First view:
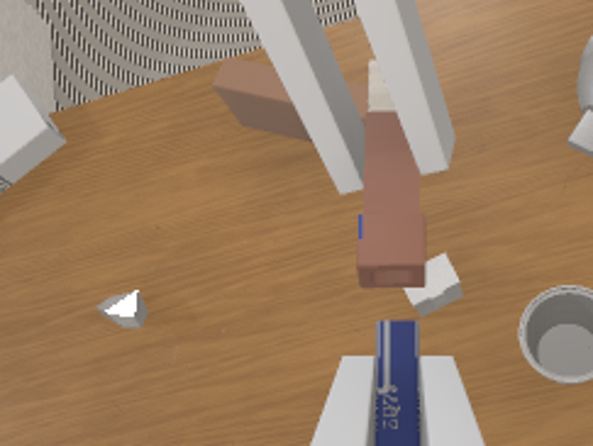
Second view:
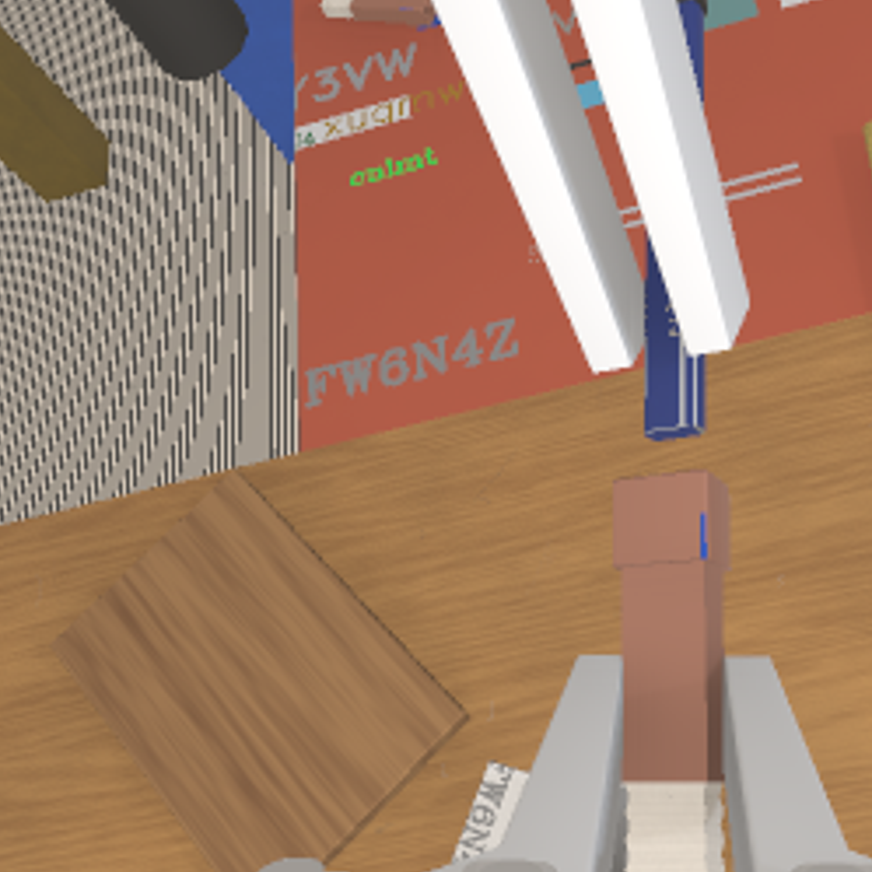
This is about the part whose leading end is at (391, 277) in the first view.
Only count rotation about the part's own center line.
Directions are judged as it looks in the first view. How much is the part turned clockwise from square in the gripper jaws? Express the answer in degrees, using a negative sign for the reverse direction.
21

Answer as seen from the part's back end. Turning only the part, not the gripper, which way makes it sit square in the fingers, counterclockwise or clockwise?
Clockwise

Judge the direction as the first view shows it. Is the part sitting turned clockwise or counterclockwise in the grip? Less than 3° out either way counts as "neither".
Clockwise

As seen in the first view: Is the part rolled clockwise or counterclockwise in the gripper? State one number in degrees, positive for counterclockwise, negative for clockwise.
-21
